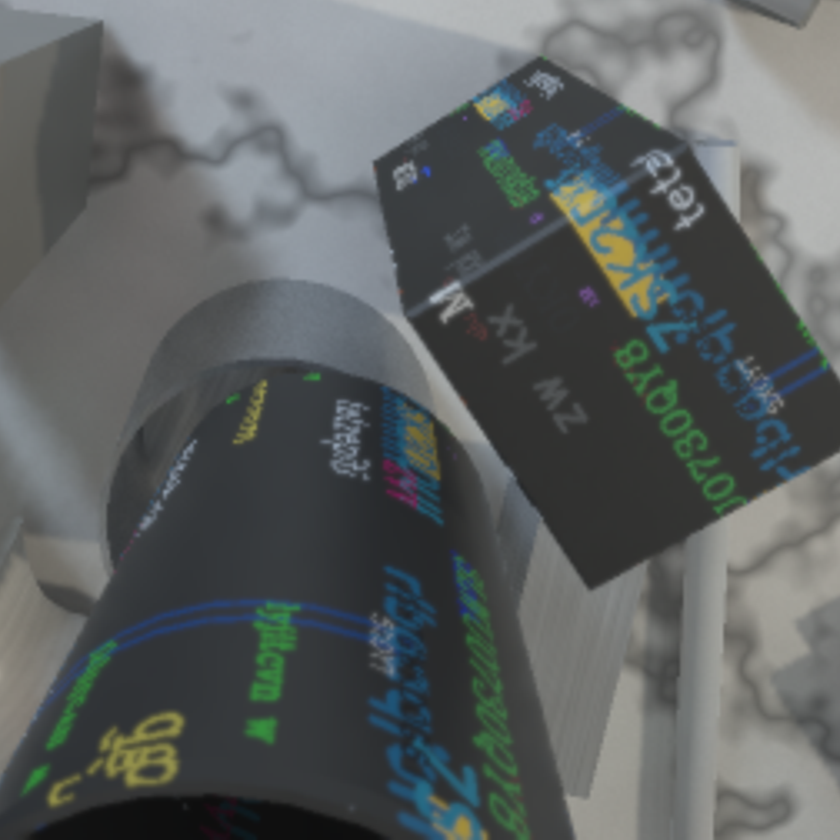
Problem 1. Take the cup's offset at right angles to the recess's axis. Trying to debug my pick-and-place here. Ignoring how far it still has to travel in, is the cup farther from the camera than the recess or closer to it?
Closer
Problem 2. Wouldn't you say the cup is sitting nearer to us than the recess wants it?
Yes
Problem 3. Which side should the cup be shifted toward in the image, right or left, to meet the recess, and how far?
Left, 7.3 mm
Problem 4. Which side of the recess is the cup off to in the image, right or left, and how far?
Right, 7.3 mm
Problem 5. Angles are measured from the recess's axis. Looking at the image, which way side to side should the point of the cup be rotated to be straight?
Left
